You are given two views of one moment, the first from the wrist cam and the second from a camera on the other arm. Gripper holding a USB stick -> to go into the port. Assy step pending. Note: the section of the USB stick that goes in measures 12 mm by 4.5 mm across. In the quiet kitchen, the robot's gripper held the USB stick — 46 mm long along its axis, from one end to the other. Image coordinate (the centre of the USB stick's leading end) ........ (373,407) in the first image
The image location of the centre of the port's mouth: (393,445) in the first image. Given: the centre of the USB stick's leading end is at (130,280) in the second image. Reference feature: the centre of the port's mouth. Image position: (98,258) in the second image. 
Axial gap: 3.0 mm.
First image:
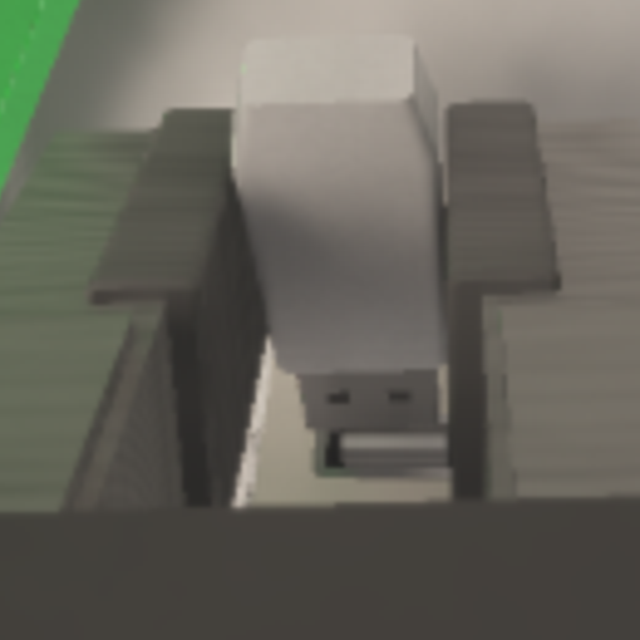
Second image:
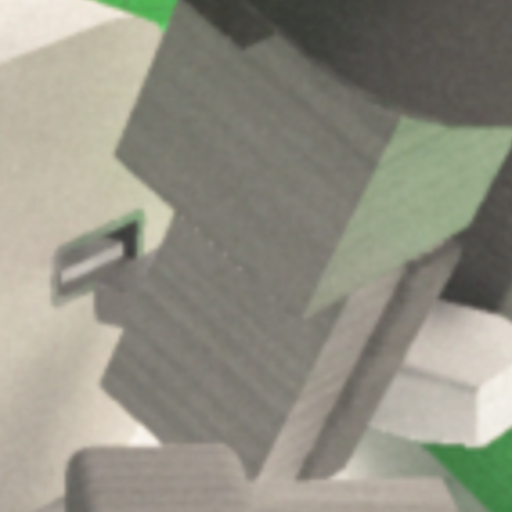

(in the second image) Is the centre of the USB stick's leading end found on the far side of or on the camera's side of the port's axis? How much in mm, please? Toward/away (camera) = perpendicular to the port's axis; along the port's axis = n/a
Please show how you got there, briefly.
The second image: tip at (130,280), port at (98,258)
The first image: tip at (373,407), port at (393,445)
Let g be the gap along the axis, d the offset away from the second image's camera, and s the offset downward in the second image
s ≈ 0.9 mm
In the second image it looks 3.9 mm out along the axis: 0.82 g + 0.57 d = 3.9
In the first image it looks -1.4 mm across the axis (right is positive): -0.77 d + 0.64 s = -1.4
Solving: g = 3.0 mm, d = 2.6 mm
=> 2.6 mm to the far side
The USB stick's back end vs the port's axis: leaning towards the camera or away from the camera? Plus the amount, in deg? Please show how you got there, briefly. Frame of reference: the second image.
If it were straight, the USB stick would be seen about 56° from end-on
It's seen about 53° from end-on
Its back end leans 56 - 53 = 3° towards the camera, so its tip points away from the camera
=> 3 deg towards
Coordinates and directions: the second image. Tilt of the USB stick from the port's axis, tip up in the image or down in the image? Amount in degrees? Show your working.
Tip at (130,280)
30 mm back along its center line: (374,352)
If it were straight, that would be at (373,379)
The difference has a component of 24.8 px up in the image
At about 10.57 px/mm, that's 24.8 / 10.57 = 2.3 mm
Its back end leans asin(2.3 / 30) = 4° that way, so its tip points down in the image
=> 4 deg down
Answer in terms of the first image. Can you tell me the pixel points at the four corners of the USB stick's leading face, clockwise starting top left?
(308,388), (439,383), (440,427), (306,432)
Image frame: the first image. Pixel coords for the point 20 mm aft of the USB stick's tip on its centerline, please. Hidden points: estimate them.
(356,281)
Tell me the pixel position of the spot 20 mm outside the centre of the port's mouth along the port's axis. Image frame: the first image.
(379,306)
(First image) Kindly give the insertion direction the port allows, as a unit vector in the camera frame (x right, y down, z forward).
[0.02, 0.73, 0.68]
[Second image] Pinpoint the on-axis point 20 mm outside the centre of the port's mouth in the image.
(255,321)
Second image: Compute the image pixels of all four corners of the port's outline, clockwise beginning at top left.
(59,255), (138,218), (136,260), (57,298)
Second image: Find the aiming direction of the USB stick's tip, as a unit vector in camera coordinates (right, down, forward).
[-0.73, -0.26, 0.63]
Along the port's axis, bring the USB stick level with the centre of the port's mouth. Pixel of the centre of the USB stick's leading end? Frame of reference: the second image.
(108,271)
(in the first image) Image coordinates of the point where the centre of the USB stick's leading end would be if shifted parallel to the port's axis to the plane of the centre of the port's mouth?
(375,426)
